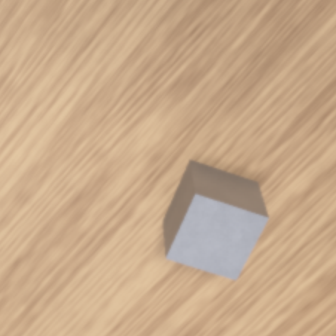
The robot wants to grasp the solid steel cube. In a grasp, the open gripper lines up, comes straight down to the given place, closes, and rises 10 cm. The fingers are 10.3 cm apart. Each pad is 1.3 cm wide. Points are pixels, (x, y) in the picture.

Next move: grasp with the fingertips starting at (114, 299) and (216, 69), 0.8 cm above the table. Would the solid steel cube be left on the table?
Yes.
